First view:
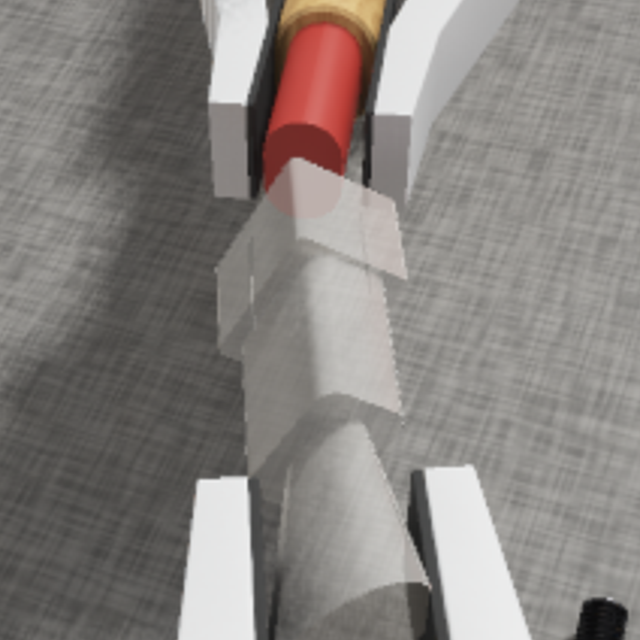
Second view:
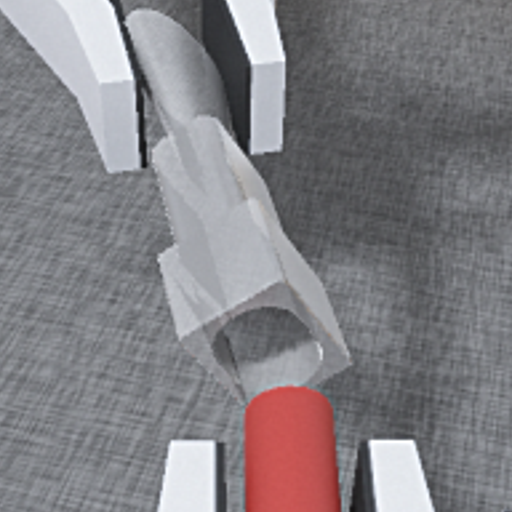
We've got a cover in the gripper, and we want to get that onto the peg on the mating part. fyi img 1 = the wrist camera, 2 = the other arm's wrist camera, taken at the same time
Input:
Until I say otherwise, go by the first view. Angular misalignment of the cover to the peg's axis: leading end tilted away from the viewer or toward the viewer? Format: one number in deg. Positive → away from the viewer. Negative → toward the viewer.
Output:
3
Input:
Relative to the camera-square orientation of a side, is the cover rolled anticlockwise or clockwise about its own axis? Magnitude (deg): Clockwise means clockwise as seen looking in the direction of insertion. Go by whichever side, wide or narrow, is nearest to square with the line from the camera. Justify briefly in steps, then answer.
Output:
Across its leading end, its midline runs from (251, 213) to (354, 257)
Square to the camera, that would run from (244, 242) to (363, 229)
So it's rolled about 35° clockwise
Answer: 35 degrees clockwise
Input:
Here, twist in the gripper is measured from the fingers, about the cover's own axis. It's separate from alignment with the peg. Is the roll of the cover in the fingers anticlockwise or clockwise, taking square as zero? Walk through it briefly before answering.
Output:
Across its leading end, its midline runs from (251, 213) to (354, 257)
Square in the fingers, that would run from (243, 239) to (363, 232)
So it's rolled about 31° clockwise
Answer: clockwise
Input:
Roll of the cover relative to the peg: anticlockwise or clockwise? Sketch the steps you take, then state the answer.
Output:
Across its leading end, its midline runs from (251, 213) to (354, 257)
Matched to the peg, that would run from (243, 239) to (363, 232)
So it's rolled about 31° clockwise
Answer: clockwise
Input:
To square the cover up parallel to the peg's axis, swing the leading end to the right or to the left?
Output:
right
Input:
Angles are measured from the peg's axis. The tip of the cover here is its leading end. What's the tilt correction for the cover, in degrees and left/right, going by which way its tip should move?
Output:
11° right
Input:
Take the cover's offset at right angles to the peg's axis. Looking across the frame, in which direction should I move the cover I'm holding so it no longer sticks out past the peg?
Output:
To the left.
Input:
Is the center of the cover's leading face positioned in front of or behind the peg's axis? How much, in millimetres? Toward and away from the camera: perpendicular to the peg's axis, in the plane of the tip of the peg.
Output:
0.4 mm in front
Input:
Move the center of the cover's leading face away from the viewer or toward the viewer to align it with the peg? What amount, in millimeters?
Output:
0.4 mm away
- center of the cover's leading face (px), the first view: (303, 235)
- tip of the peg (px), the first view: (302, 172)
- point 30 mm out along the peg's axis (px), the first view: (263, 346)
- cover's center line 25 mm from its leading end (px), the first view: (318, 391)
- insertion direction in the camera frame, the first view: [0.17, -0.78, 0.60]
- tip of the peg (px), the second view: (287, 430)
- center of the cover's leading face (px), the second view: (268, 352)
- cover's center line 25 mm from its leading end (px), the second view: (224, 215)
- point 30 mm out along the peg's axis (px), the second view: (278, 248)
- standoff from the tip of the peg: 11.7 mm
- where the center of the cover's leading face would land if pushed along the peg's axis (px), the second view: (271, 429)
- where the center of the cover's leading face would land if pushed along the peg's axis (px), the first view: (316, 172)
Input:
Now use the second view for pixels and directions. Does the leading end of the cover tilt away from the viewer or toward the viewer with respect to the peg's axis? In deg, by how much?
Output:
1 degree away
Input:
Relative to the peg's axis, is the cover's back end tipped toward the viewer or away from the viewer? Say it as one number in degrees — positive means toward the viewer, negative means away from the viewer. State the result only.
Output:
1
